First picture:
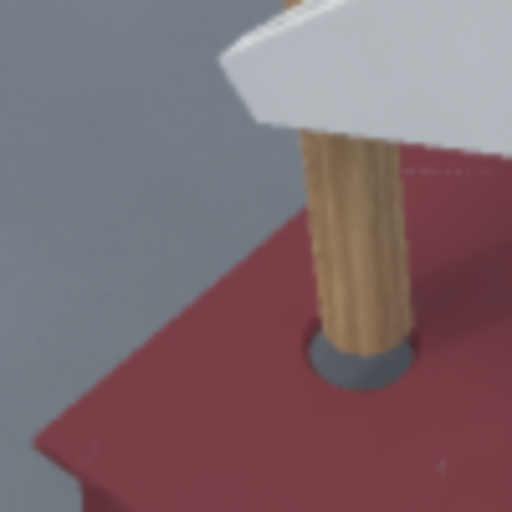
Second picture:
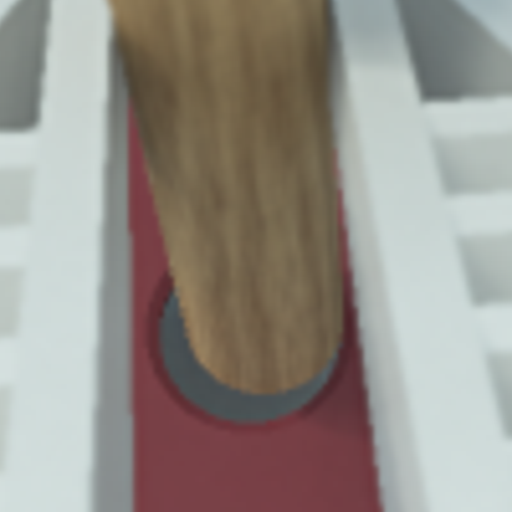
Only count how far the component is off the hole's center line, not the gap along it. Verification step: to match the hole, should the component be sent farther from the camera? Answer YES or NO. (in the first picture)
NO
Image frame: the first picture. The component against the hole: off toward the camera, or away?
away
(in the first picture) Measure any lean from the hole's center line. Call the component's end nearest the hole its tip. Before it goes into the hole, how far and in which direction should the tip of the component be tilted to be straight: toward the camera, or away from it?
2.1° away from the camera
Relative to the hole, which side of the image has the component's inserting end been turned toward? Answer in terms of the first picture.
Right
